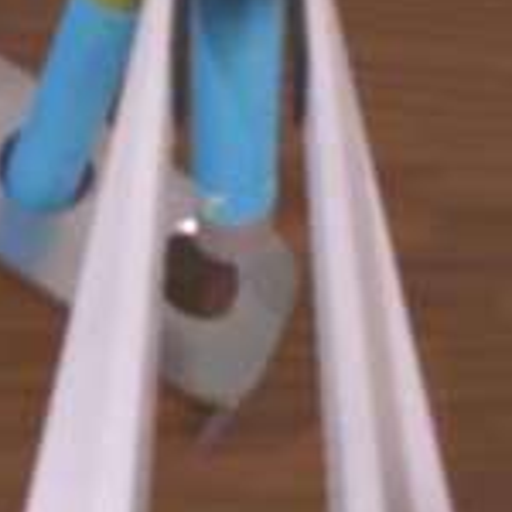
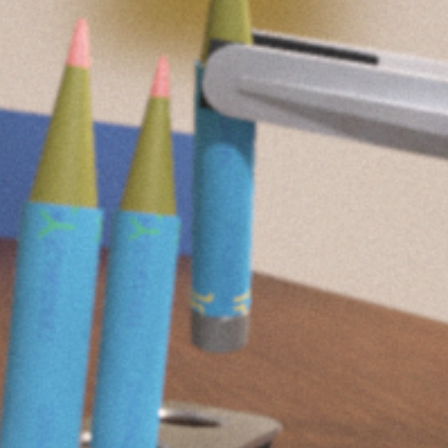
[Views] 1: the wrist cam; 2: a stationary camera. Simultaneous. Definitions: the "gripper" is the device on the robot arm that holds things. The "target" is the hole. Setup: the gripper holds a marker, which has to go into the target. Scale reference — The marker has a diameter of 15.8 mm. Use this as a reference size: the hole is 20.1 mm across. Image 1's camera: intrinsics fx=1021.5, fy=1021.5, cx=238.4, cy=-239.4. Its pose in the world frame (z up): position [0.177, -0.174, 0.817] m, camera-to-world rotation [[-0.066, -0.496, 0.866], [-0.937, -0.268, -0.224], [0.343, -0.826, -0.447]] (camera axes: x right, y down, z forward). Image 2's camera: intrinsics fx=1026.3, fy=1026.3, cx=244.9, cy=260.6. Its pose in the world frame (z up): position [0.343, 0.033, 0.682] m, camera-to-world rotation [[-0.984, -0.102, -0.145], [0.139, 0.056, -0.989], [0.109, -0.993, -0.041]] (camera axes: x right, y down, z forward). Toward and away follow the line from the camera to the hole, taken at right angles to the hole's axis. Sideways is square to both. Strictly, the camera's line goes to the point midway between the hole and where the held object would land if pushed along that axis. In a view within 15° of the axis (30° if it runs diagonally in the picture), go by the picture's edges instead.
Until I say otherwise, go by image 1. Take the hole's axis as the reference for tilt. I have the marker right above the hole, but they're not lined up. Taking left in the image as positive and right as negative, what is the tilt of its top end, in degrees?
19.6°
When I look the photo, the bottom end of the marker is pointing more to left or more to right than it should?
right
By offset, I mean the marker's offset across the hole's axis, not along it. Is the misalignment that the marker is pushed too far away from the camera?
No
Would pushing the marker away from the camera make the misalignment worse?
No
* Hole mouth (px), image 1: (198, 268)
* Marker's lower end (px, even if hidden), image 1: (233, 232)
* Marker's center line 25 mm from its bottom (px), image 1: (234, 135)
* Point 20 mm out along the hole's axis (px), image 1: (229, 210)
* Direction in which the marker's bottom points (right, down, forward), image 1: [-0.02, 0.92, 0.39]
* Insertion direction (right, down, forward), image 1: [-0.34, 0.83, 0.45]
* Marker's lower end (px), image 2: (218, 342)
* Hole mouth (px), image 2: (187, 418)
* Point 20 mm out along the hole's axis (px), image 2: (194, 345)
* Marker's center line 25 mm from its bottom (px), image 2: (221, 256)
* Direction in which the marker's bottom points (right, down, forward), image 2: [-0.04, 0.93, 0.37]
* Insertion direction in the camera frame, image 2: [-0.11, 0.99, 0.04]
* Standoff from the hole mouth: 21.7 mm
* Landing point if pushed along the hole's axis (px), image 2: (210, 420)
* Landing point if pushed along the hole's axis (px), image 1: (197, 296)
